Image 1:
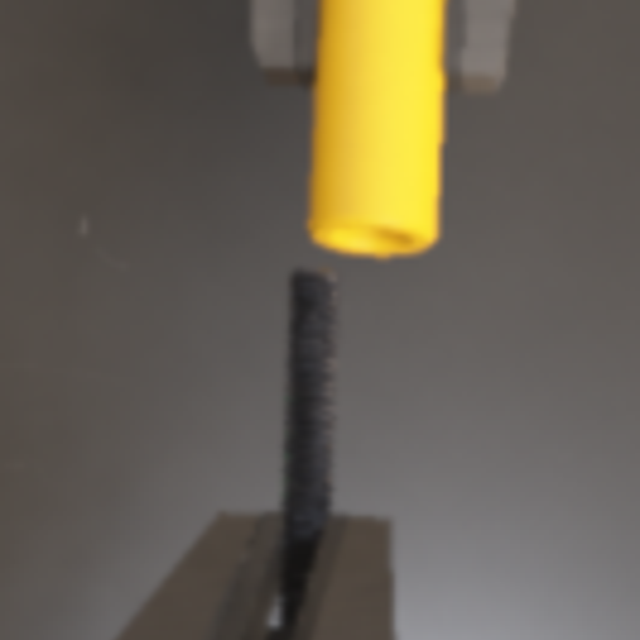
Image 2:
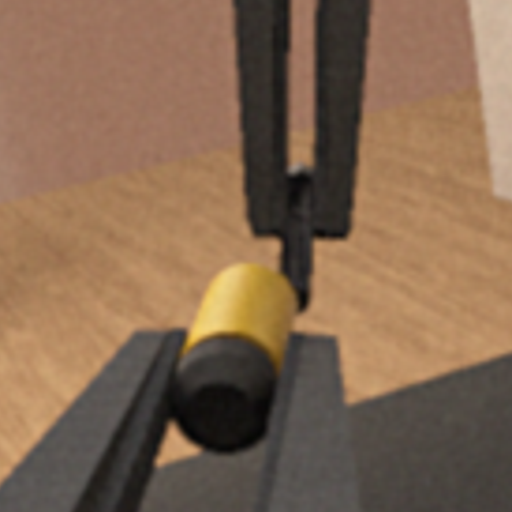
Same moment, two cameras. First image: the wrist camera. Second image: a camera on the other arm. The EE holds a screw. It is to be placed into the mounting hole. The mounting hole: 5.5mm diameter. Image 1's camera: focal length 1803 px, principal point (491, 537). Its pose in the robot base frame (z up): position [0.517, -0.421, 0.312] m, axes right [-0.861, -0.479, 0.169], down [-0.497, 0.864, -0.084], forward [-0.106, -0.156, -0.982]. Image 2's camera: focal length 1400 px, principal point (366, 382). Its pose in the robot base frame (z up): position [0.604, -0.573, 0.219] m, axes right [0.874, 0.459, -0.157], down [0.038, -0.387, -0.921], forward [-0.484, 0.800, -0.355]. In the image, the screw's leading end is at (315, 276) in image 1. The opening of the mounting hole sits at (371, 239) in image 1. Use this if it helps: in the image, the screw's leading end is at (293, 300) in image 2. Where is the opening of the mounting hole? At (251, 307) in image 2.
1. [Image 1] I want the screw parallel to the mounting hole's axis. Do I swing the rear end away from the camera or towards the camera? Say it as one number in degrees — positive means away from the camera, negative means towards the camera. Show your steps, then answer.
If it were straight, the screw would be seen about 76° from end-on
It's seen about 67° from end-on
Its rear end leans 76 - 67 = 9° towards the camera, so its tip points away from the camera
Final answer: 9
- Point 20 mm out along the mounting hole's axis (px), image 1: (358, 494)
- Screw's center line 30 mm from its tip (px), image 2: (301, 190)
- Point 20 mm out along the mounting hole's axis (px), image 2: (267, 252)
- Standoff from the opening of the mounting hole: 3.0 mm
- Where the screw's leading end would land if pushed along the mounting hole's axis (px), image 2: (291, 309)
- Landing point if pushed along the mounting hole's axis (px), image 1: (317, 237)
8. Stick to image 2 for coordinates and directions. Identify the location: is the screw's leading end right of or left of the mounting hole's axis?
Right
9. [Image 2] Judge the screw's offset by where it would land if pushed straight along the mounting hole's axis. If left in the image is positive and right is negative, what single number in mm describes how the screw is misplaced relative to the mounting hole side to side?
-4.2 mm
